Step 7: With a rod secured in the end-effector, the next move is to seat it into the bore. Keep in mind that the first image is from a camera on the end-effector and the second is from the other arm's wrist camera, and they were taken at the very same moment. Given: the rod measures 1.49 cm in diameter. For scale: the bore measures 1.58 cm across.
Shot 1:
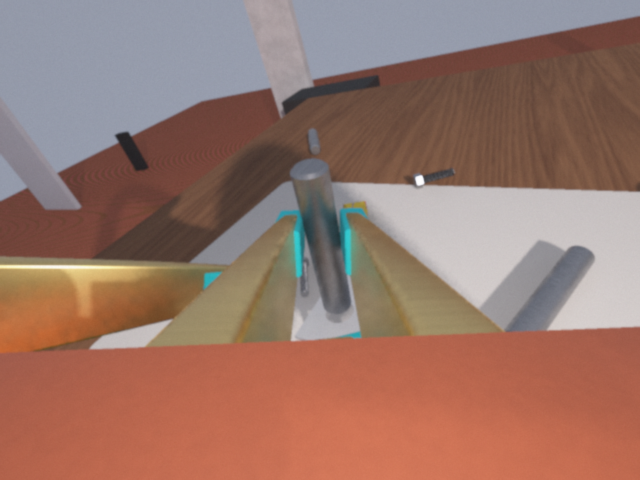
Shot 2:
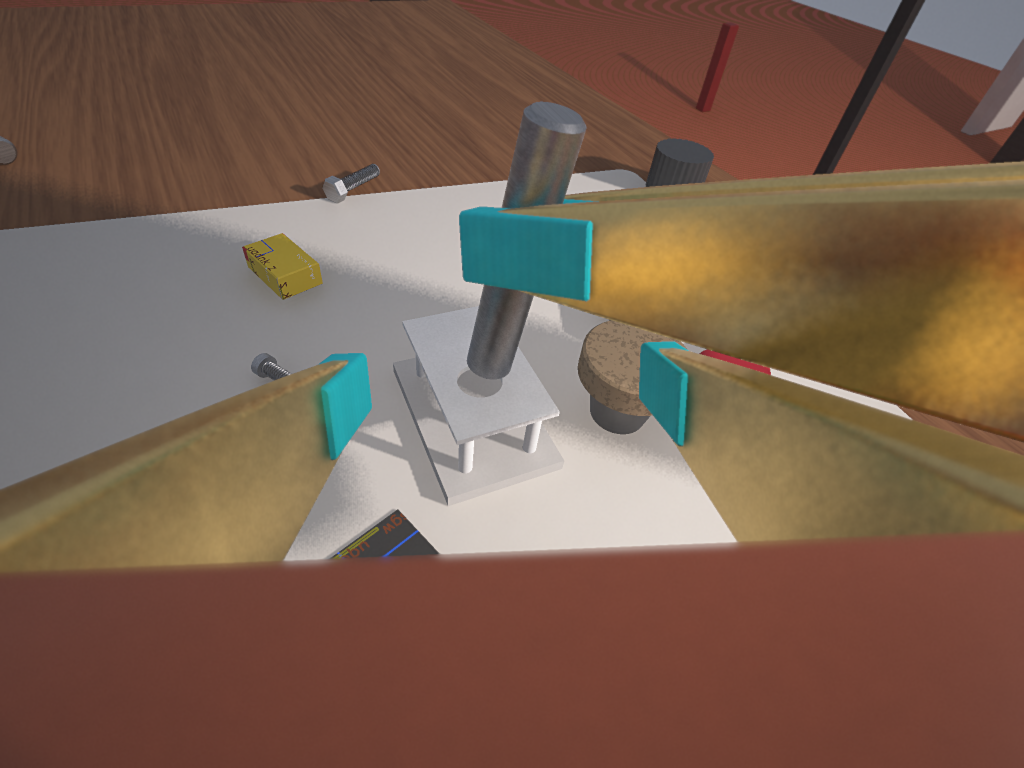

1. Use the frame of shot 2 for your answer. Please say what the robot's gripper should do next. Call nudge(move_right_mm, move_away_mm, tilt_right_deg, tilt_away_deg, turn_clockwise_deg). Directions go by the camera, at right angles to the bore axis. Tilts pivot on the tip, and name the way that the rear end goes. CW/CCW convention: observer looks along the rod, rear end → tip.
nudge(-2.4, 1.0, -7, -1, 0)
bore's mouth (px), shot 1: (339, 311)
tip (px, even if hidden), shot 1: (337, 304)
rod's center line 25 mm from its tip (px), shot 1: (330, 271)
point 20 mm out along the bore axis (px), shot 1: (330, 284)
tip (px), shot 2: (488, 366)
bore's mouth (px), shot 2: (479, 380)
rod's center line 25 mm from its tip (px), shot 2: (504, 307)
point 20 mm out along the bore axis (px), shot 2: (483, 336)
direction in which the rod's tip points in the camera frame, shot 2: [-0.22, 0.68, 0.69]
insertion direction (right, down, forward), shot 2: [-0.09, 0.69, 0.72]
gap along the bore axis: 8.2 mm
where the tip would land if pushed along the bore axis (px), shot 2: (486, 383)
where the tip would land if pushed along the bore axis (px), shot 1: (340, 314)

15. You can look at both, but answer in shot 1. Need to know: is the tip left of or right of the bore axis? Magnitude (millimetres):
right, 0.1 mm

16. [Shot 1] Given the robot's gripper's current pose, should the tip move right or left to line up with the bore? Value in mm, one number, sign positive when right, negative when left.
-0.1
